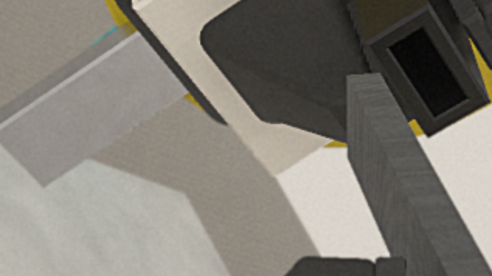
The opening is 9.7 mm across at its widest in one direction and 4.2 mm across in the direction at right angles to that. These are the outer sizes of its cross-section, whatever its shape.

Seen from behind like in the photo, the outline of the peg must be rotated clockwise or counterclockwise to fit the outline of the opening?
counterclockwise

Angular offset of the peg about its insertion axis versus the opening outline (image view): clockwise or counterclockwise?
clockwise

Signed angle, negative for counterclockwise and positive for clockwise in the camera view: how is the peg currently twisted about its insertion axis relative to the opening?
33°

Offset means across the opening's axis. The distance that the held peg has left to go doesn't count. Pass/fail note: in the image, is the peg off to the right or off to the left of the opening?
Off to the left

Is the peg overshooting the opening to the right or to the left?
left

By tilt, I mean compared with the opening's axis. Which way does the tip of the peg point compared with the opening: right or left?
Left

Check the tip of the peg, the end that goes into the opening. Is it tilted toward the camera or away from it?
Away from it
